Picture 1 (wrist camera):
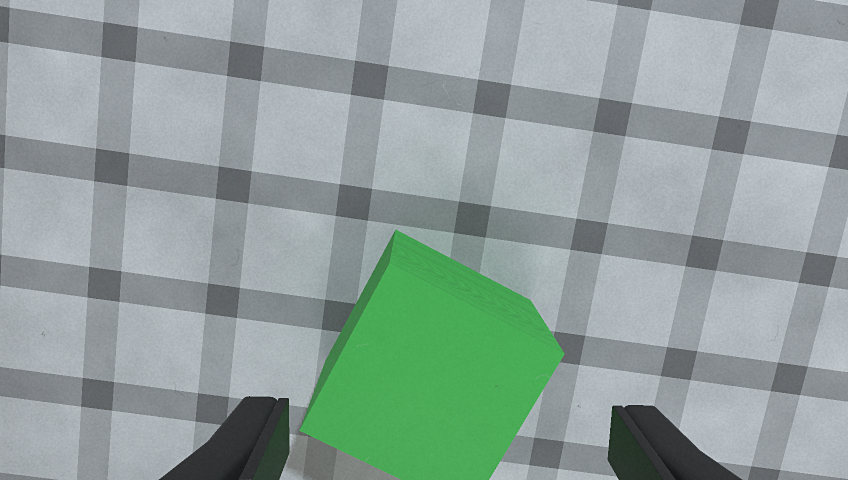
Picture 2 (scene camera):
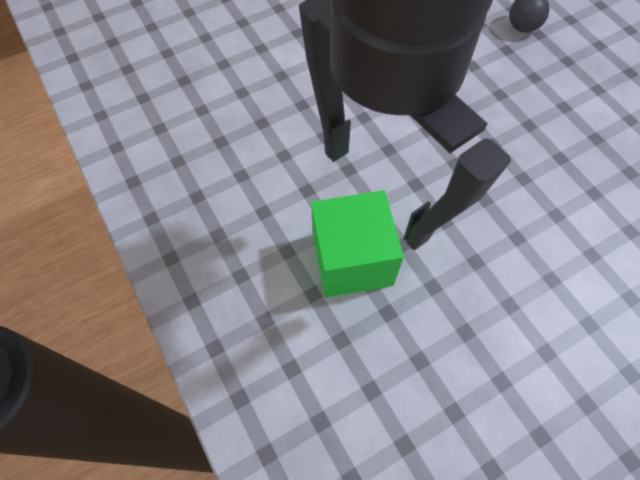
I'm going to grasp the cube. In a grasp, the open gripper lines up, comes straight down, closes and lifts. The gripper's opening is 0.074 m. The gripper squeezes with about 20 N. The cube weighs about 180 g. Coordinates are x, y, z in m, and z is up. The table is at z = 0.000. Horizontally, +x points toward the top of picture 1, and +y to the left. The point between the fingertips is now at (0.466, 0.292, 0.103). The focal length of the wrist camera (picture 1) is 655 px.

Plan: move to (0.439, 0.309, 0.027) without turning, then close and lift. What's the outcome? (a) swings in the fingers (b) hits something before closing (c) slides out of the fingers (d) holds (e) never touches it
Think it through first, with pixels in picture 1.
Open fingertips: (285, 397) and (494, 401)
Their height above the table: 0.027 m
Way in: a finger hits the cube at (514, 426).
Answer: b
